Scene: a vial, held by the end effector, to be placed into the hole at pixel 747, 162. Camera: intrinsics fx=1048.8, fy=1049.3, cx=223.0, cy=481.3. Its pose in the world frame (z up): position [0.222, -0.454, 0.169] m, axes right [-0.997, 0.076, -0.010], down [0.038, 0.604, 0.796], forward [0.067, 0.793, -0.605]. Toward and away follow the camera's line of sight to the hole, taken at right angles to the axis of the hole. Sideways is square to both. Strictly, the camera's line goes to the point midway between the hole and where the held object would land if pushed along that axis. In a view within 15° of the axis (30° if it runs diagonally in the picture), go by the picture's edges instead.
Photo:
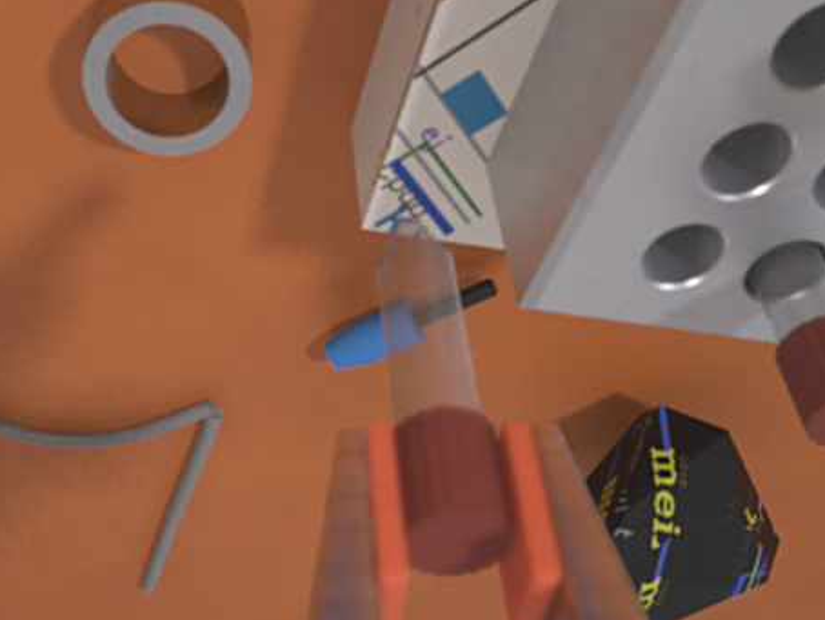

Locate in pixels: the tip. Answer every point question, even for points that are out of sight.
x=407, y=223

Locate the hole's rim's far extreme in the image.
x=751, y=193

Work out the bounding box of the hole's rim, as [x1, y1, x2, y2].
[701, 125, 793, 197]

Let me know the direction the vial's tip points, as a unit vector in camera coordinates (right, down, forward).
[0.01, -0.80, 0.60]

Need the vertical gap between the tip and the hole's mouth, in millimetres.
7.6 mm

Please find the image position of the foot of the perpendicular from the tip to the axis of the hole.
x=766, y=203

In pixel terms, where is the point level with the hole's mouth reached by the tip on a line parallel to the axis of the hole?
x=401, y=183

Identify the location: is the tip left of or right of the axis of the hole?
left

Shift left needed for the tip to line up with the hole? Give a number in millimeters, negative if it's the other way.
-37.5

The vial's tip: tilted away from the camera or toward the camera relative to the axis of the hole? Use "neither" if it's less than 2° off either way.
neither

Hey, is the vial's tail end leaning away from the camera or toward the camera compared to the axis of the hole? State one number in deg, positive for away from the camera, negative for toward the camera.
0

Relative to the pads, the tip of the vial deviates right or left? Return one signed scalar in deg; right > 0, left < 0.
0

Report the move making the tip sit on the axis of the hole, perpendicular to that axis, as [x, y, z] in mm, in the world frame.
[-40.7, -0.2, 0.0]

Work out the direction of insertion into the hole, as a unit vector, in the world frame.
[0.00, 0.00, -1.00]
